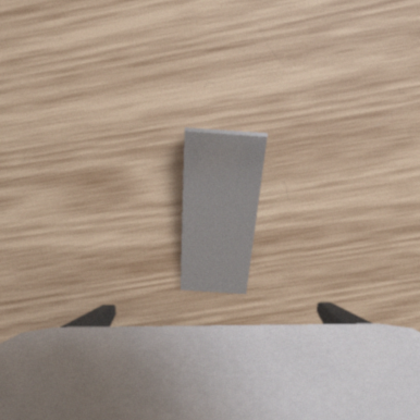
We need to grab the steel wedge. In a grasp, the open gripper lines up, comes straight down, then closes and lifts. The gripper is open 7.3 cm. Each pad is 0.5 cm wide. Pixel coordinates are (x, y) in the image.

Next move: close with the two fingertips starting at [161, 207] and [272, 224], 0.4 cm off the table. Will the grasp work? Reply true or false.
true
